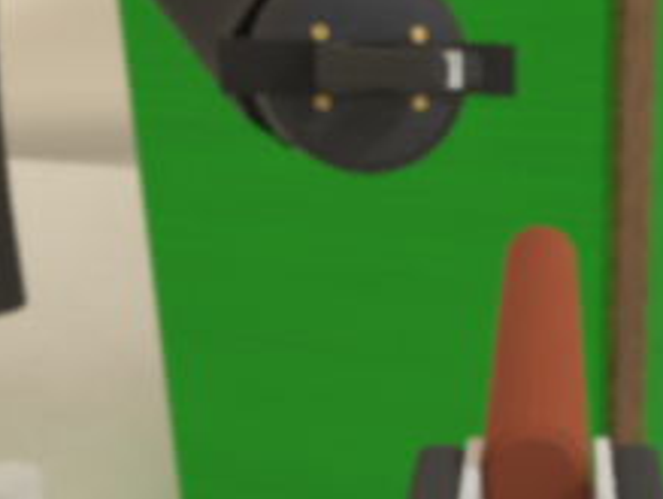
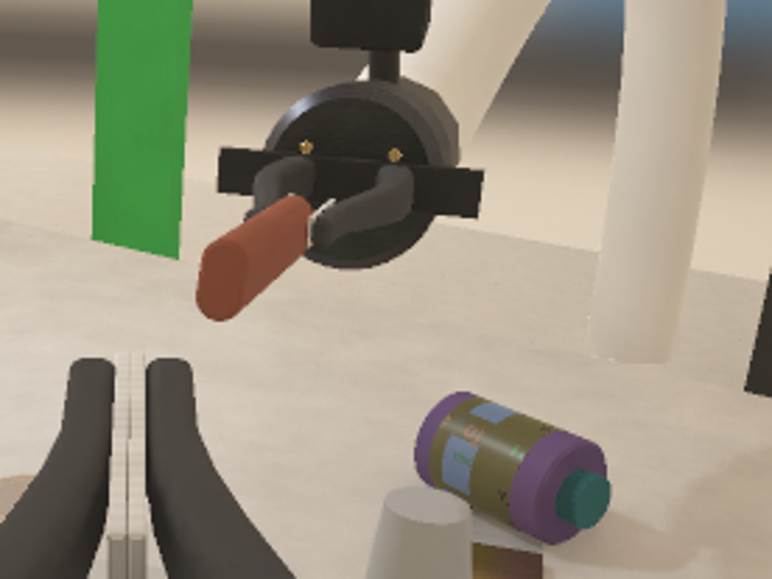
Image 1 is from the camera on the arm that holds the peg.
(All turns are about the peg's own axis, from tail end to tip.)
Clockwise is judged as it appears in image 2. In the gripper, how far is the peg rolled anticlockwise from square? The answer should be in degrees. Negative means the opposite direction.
-5

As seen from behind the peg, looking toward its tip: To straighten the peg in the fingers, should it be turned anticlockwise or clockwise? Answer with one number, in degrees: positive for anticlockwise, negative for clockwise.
-5
